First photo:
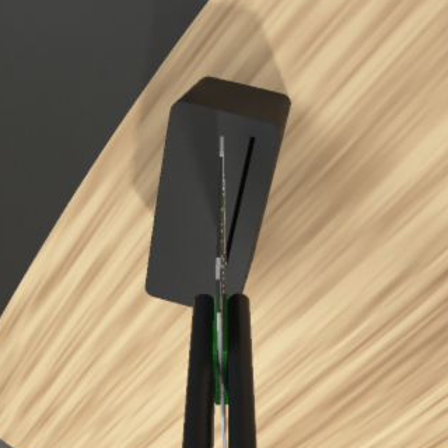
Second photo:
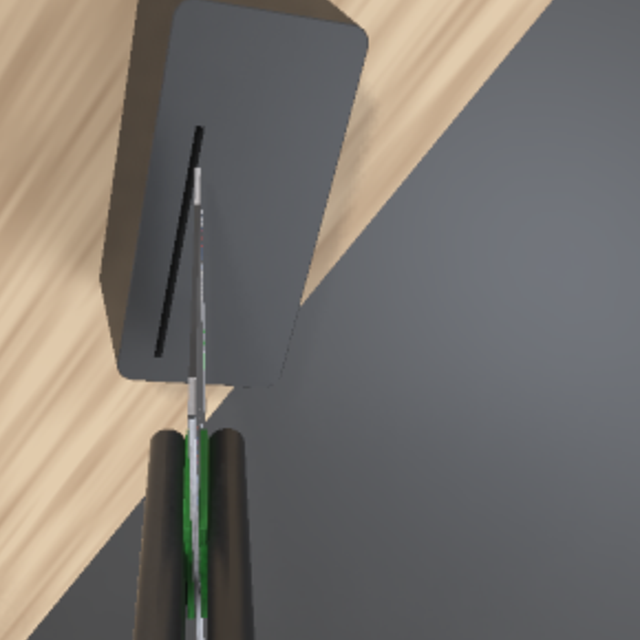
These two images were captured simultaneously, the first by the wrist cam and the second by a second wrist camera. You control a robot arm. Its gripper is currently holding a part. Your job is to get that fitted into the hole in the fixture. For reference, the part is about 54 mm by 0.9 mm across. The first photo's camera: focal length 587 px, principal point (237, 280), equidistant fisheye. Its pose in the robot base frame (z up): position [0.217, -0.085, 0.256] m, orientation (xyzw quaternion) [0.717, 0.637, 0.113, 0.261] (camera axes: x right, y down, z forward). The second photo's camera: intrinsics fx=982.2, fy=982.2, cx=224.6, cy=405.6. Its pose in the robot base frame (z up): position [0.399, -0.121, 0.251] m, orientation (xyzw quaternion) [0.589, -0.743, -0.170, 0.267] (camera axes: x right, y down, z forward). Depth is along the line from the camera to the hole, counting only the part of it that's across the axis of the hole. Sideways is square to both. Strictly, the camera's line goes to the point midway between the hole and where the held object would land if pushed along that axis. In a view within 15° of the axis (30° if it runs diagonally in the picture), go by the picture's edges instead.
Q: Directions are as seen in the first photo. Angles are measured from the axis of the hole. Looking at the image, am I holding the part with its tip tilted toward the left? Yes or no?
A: Yes

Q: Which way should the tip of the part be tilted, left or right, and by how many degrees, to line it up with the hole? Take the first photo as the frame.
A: Right, 10 degrees

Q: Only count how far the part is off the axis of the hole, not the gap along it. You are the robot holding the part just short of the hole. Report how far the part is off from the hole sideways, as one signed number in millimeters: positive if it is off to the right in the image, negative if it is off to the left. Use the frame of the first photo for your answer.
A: -4.1 mm

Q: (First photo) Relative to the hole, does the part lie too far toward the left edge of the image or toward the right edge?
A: It lies too far toward the left edge.

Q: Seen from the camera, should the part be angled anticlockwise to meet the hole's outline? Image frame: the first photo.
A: No

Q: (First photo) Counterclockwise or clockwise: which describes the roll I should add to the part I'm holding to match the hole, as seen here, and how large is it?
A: Clockwise, 12°.

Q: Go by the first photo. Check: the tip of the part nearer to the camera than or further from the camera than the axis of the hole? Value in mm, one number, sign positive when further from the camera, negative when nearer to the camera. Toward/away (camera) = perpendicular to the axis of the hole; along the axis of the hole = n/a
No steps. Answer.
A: -2.6

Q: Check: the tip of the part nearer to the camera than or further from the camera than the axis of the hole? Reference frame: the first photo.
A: nearer

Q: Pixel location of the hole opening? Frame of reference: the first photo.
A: (237, 205)

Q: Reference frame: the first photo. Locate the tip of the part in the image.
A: (223, 209)

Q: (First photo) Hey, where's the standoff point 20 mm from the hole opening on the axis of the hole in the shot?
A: (227, 228)

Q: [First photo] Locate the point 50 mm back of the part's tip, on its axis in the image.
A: (222, 289)

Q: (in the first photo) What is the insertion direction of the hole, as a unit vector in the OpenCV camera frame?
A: [0.17, -0.52, 0.84]

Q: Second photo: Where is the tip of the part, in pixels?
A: (201, 292)

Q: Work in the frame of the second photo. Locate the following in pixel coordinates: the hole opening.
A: (177, 249)

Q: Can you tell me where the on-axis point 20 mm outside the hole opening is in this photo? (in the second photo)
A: (193, 293)

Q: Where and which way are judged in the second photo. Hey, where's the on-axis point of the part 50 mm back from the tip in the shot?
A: (199, 428)

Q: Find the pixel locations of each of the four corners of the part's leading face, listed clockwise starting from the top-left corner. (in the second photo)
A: (195, 174), (200, 174), (205, 395), (201, 395)

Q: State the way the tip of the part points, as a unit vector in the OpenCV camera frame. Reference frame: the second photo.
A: [-0.01, -0.55, 0.83]

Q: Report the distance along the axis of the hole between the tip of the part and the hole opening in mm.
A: 12.6 mm

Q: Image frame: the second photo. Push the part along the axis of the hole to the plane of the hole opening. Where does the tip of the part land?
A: (190, 265)

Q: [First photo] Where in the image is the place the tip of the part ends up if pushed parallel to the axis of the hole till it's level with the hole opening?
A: (230, 194)

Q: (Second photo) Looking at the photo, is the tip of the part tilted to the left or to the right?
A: To the right.

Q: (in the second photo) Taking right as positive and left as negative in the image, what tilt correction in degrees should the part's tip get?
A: -10°

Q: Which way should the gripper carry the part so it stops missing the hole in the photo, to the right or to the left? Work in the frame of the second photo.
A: It should carry it to the left.

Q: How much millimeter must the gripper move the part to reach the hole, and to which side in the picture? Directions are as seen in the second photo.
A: 1.6 mm to the left
